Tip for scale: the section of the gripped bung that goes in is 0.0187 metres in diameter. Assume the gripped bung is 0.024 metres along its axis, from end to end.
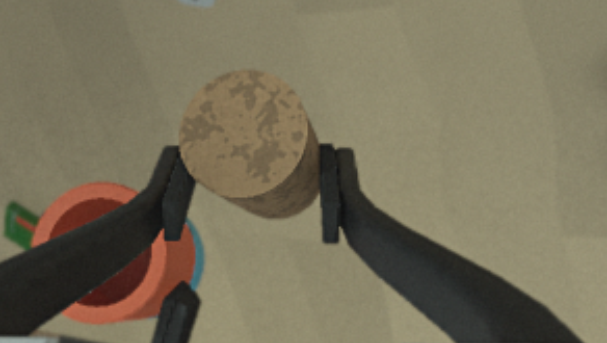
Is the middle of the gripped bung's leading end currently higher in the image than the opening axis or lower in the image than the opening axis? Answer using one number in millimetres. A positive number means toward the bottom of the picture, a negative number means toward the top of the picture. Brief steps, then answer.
Leading end at (277, 170), opening at (98, 251)
Gap along the axis ≈ 1.5 mm
Pushed straight in, it lands at (277, 171)
Its miss has a component of 78.2 px toward the top of the picture
Scale that way ≈ 5.66 px/mm
Offset = 78.2 / 5.66 = 13.8 mm
Answer: -13.8
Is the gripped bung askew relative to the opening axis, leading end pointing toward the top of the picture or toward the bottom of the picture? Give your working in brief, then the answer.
Leading end at (277, 170)
20 mm back along its center line: (248, 139)
If it were straight, that would be at (263, 152)
The difference has a component of 13.1 px toward the top of the picture
At about 6.48 px/mm, that's 13.1 / 6.48 = 2.0 mm
Its tail end leans asin(2.0 / 20) = 6° that way, so its leading end points toward the bottom of the picture
Answer: Down
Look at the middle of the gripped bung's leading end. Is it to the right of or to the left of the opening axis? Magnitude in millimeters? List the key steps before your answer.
Leading end at (277, 170), opening at (98, 251)
Gap along the axis ≈ 1.5 mm
Pushed straight in, it lands at (277, 171)
Its miss has a component of 178.1 px right
Scale that way ≈ 5.57 px/mm
Offset = 178.1 / 5.57 = 32.0 mm
Answer: Right, 32.0 mm
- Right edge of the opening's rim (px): (151, 251)
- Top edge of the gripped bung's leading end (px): (278, 123)
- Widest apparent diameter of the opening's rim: 110 px
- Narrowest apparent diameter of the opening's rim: 104 px
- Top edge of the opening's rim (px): (100, 197)
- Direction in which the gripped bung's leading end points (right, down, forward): [0.23, 0.26, 0.94]
